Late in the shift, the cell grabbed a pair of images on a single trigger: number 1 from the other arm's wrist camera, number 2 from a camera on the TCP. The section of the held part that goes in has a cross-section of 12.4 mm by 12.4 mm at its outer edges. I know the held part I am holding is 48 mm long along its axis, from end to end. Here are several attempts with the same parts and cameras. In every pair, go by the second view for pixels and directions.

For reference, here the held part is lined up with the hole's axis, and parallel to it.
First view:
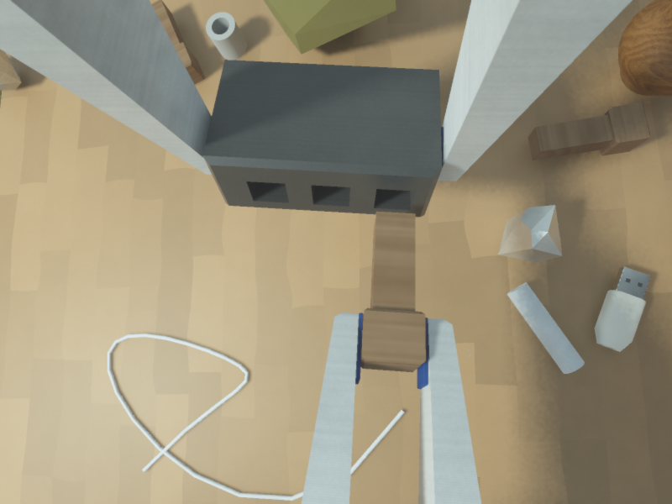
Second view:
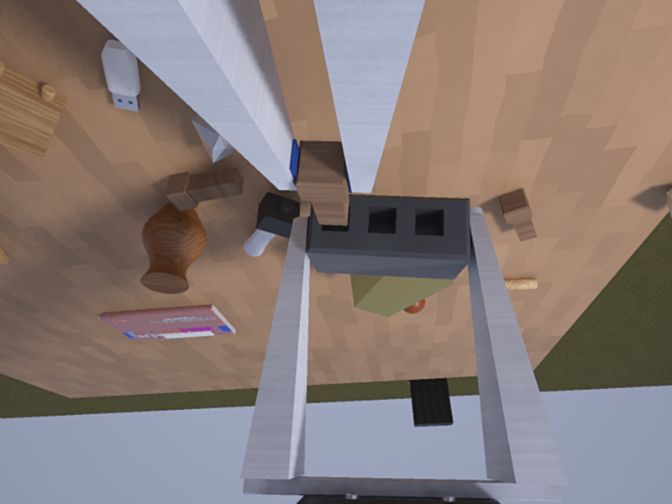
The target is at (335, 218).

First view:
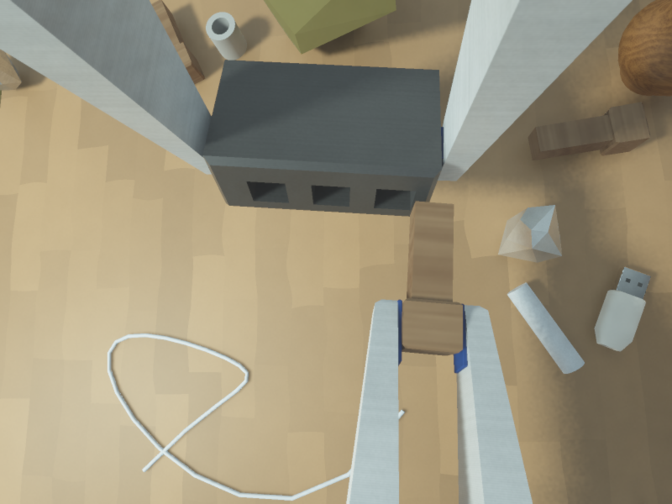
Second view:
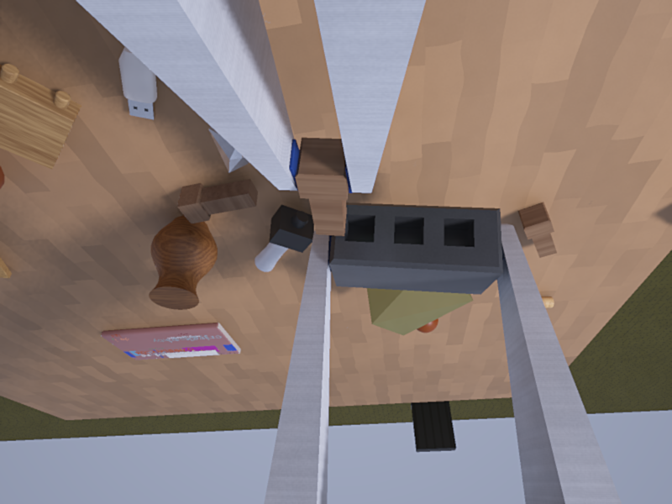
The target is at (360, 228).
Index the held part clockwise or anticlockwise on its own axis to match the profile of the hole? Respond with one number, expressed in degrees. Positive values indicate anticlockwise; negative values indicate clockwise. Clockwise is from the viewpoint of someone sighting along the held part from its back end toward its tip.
0
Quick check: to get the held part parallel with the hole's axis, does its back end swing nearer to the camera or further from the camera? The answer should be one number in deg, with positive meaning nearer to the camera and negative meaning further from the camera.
6
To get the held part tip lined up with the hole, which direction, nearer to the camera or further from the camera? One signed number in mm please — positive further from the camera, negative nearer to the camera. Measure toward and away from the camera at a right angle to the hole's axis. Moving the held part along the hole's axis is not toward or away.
-3.8
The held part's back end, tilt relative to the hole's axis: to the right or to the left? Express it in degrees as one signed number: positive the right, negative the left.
2
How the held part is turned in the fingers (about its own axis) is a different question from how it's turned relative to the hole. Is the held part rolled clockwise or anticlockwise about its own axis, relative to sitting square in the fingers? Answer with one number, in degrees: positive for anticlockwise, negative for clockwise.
0
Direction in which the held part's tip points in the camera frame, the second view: [0.05, 0.42, 0.90]
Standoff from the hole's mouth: 2.3 mm

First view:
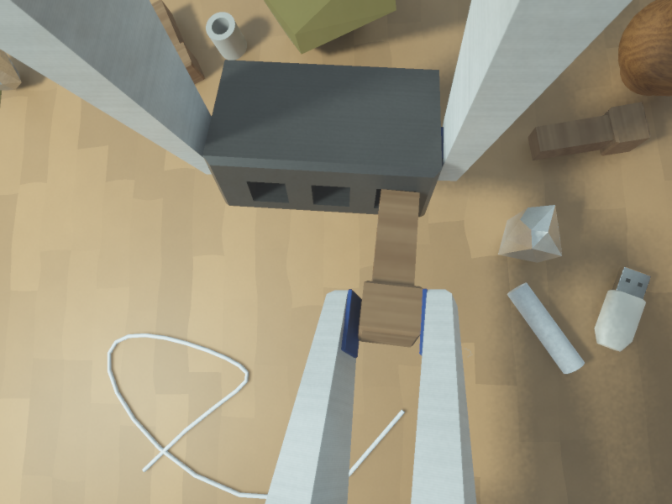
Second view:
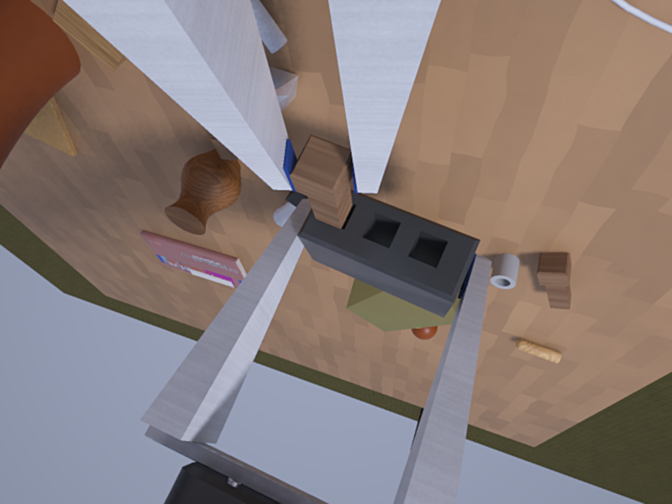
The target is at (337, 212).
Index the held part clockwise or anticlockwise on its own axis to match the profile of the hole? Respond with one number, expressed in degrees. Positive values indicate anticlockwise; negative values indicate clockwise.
-1
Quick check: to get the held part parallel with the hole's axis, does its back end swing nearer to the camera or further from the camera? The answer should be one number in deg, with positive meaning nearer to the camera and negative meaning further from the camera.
-2
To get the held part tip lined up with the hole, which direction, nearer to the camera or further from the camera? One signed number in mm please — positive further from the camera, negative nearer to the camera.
-0.5
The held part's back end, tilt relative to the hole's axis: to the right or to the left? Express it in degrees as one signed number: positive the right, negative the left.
2
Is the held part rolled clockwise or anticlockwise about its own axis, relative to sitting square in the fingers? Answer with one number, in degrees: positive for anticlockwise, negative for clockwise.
-21
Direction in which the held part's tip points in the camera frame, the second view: [0.08, 0.27, 0.96]
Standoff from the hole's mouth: 0.5 mm

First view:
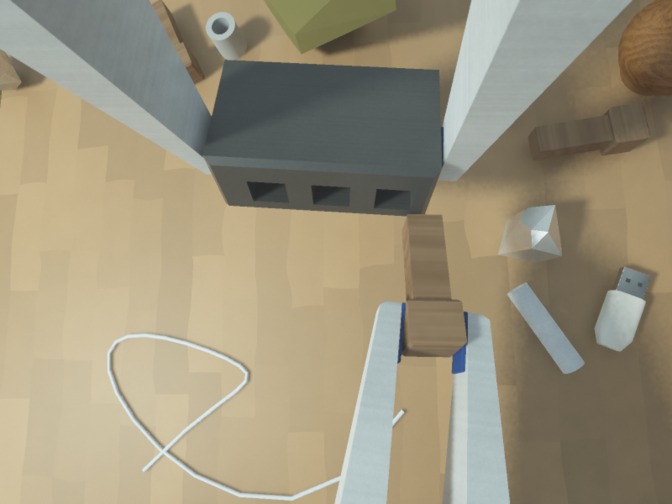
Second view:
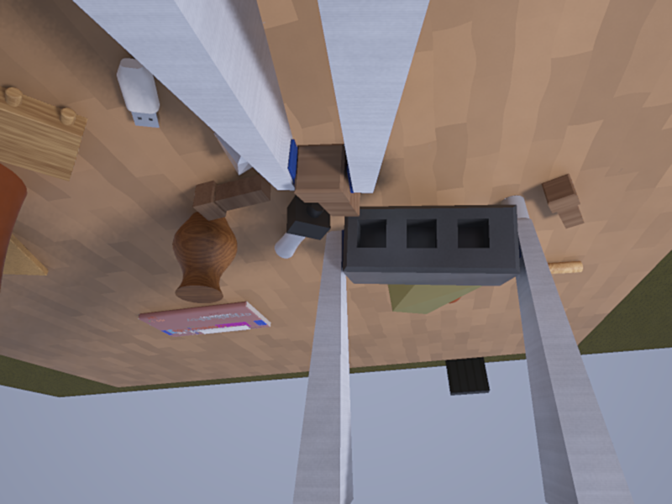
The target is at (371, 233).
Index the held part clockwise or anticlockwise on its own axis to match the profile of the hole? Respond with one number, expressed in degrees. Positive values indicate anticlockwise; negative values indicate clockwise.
2
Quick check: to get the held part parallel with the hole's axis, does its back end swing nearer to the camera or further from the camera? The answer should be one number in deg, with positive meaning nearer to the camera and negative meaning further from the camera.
-2
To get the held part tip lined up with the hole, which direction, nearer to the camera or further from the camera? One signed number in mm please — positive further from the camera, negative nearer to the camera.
-17.4
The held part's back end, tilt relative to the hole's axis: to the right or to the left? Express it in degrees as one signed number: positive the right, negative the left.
-4
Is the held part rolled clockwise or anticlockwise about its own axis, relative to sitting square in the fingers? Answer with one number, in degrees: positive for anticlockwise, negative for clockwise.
0
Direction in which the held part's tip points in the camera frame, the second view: [0.22, 0.15, 0.96]
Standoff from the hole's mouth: 0.9 mm

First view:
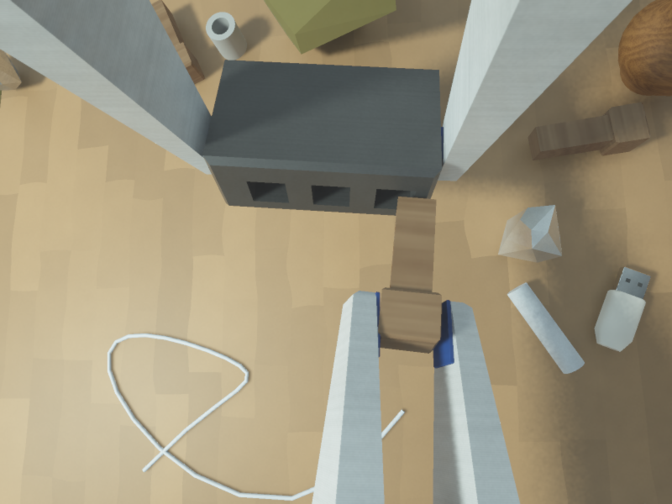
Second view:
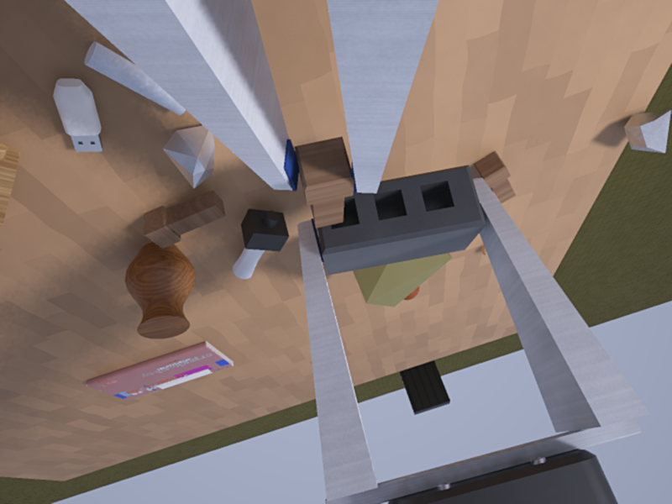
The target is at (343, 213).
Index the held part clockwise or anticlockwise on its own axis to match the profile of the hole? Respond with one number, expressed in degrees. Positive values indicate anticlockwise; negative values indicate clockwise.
-3
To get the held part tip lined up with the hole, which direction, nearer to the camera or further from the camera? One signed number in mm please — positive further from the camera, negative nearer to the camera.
-1.1
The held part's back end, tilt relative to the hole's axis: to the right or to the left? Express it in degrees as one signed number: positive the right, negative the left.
3
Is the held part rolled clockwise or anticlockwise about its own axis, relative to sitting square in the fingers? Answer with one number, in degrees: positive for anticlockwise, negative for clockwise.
18
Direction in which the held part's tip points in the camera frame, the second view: [-0.01, 0.28, 0.96]
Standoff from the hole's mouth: 1.6 mm
